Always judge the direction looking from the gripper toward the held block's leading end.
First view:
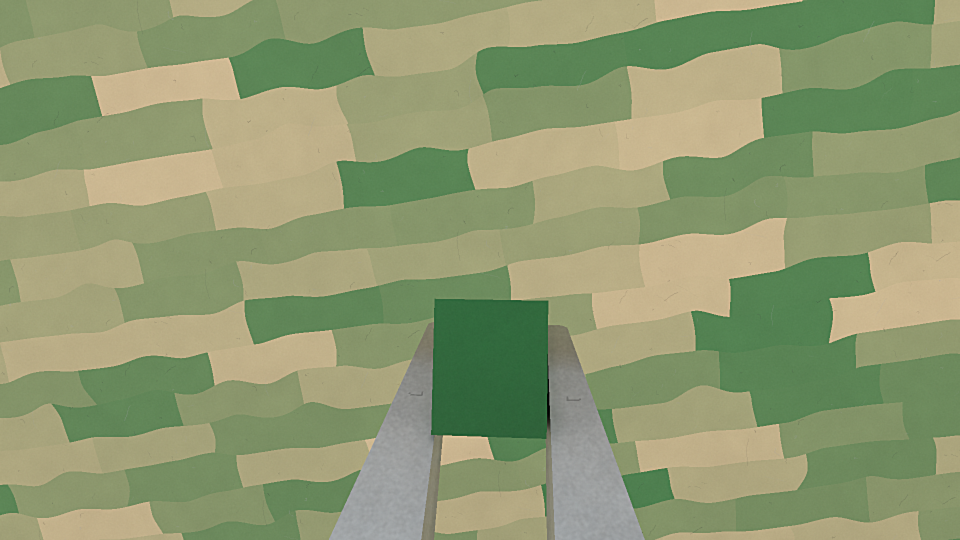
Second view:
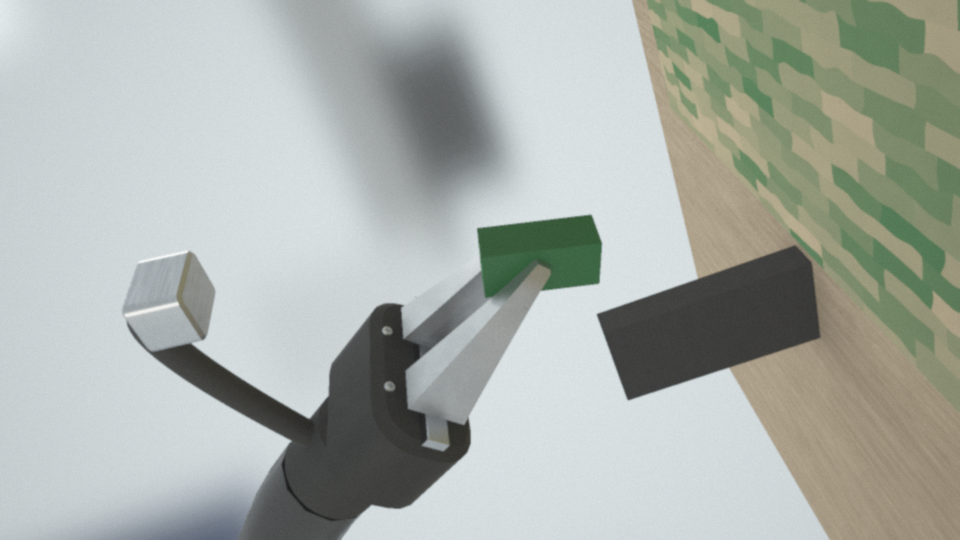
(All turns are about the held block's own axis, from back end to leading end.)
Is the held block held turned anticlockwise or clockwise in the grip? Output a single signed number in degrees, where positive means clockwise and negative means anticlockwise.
-2
